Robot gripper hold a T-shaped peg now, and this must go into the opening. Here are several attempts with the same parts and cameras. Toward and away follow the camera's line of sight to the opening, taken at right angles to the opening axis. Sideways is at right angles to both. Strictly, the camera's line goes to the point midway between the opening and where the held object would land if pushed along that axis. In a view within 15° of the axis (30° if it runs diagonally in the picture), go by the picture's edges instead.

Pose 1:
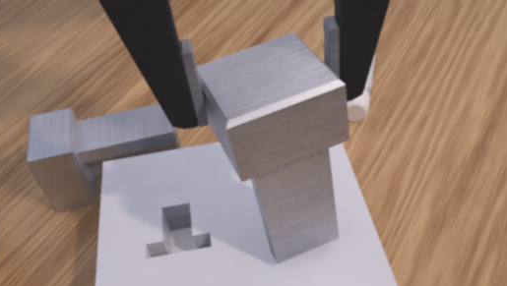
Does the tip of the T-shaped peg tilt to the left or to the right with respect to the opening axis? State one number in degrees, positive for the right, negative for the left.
4
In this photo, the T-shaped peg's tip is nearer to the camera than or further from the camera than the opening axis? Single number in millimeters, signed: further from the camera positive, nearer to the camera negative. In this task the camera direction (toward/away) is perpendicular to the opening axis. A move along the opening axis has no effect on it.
-11.6
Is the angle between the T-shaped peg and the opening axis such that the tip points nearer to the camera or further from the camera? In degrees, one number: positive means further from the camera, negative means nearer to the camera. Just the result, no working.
-3
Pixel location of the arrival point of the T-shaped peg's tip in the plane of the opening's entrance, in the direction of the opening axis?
[296, 233]
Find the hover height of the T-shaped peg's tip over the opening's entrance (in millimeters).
0.9 mm

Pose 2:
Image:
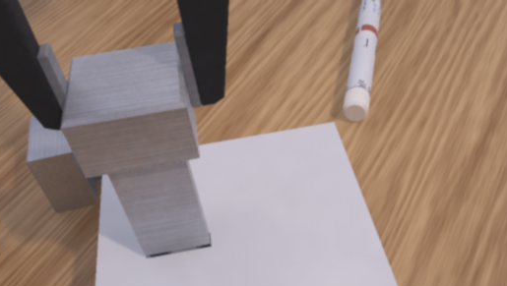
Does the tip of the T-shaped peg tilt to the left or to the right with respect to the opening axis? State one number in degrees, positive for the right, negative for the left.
0
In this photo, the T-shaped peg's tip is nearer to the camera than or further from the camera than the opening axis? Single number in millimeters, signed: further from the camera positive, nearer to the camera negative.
0.0
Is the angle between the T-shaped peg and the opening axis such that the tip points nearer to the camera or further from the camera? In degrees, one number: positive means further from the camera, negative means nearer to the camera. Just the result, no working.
0
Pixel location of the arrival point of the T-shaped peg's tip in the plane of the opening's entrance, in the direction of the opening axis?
[177, 228]
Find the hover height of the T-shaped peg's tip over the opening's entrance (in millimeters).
0.1 mm

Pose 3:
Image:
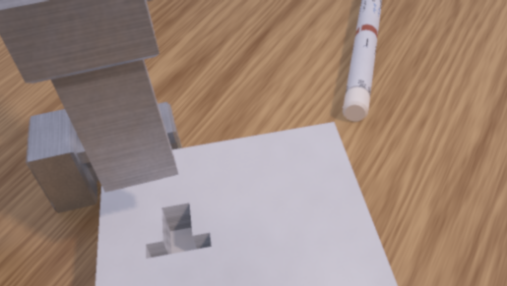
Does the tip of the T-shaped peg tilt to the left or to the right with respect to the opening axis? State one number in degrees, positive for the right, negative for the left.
0
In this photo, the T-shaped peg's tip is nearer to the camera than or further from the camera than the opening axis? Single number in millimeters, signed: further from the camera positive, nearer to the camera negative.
3.8
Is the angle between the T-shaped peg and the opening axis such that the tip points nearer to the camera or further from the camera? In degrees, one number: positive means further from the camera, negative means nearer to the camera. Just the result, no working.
0
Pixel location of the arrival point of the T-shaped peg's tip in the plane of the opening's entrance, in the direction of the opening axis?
[162, 222]
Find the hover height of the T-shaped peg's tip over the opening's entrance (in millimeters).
23.6 mm

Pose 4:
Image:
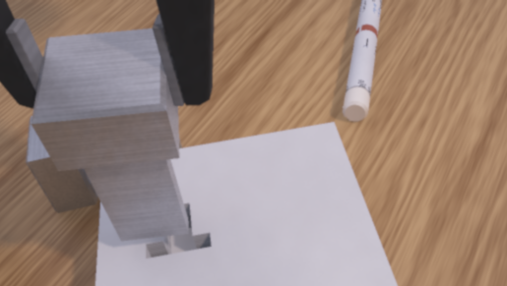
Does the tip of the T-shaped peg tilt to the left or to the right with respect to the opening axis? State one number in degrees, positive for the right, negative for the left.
-1
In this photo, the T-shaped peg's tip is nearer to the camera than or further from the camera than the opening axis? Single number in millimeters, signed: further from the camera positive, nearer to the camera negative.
2.6
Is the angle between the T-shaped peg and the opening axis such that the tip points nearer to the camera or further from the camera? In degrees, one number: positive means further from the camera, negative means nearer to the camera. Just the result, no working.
7
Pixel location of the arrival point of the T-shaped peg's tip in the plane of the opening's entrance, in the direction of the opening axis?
[161, 226]
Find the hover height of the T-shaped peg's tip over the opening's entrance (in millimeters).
6.0 mm

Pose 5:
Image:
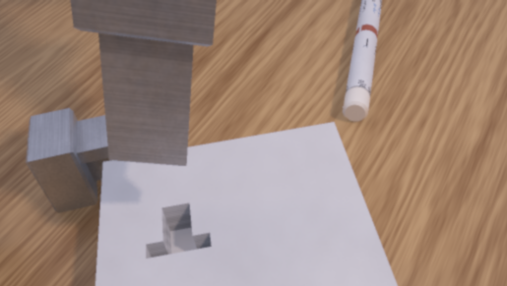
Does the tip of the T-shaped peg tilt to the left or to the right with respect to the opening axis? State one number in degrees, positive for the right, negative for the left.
-15
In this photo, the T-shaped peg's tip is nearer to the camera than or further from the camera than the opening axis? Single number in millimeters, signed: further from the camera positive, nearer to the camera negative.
4.6
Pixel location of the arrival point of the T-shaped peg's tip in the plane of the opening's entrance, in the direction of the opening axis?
[176, 215]
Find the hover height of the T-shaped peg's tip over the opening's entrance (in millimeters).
27.8 mm

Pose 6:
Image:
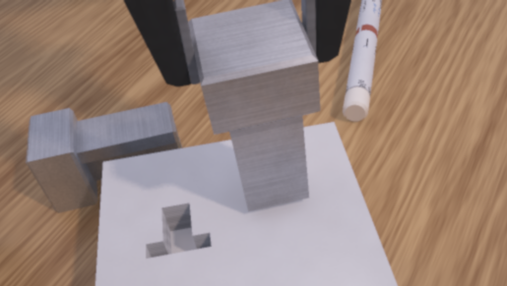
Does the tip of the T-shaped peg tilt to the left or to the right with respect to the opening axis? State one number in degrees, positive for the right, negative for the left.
2
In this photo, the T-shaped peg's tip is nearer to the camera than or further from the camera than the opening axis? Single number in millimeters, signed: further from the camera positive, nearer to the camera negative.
7.1
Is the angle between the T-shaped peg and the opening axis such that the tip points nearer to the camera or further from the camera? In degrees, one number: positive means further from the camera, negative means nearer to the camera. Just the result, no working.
3
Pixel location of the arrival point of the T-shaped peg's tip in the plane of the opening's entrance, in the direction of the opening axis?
[273, 188]
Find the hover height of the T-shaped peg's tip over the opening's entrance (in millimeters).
1.6 mm

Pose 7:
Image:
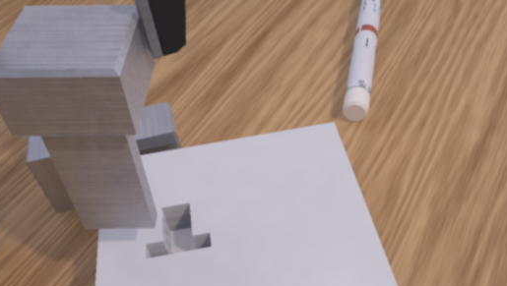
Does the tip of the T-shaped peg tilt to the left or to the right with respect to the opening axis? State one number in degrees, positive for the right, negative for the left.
-3
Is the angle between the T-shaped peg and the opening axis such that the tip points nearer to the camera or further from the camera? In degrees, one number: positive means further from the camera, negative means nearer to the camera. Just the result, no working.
2
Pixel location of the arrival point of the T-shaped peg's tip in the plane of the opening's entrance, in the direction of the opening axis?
[139, 232]
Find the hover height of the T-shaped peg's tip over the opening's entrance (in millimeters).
11.5 mm

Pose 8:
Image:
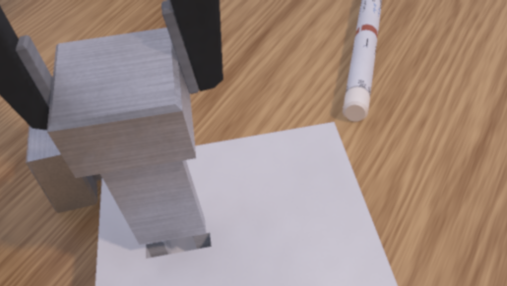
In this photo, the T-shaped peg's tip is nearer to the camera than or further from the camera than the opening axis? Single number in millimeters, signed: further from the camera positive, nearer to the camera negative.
0.0
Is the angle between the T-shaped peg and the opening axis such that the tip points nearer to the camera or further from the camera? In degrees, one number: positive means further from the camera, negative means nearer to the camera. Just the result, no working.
7
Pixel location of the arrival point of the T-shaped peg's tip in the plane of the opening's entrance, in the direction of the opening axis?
[177, 228]
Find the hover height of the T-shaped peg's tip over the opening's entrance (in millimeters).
6.1 mm
